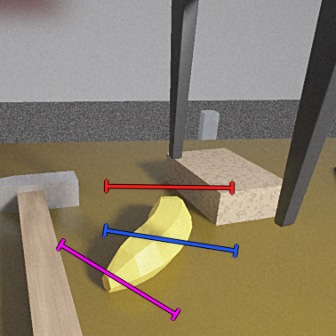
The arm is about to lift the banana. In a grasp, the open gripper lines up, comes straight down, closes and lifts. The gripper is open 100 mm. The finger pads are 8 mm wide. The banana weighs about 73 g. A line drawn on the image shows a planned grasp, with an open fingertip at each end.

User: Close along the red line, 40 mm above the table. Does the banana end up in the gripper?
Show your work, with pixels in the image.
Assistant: Open fingertips: [106, 186] and [232, 187]
Way in: clear.
Between the pads: nothing. They close 10 mm short of it.
Answer: No.
